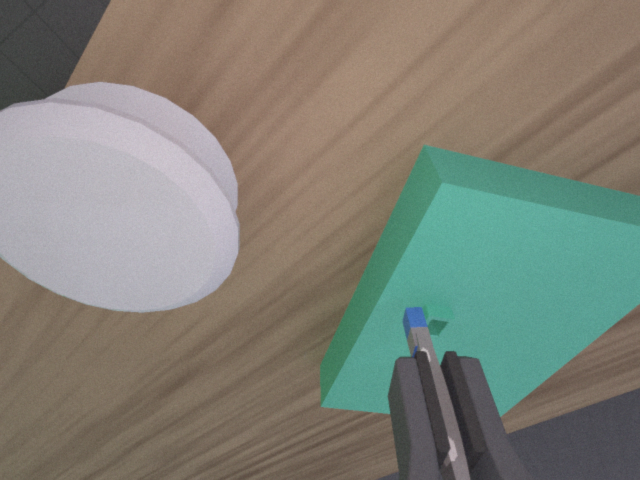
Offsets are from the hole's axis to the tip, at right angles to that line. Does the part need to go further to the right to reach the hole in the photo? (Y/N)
Y
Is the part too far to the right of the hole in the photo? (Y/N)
N
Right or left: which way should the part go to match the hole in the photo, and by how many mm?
Right, 4.6 mm
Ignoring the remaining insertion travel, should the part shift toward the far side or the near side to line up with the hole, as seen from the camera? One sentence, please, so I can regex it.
It should shift toward the far side.
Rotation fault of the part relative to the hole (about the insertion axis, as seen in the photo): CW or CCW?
CCW
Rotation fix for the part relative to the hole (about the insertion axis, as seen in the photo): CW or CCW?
CW
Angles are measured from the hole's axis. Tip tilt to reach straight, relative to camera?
2° away from the camera.
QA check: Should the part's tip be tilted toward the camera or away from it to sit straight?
The tip should be tilted 2° away from the camera.
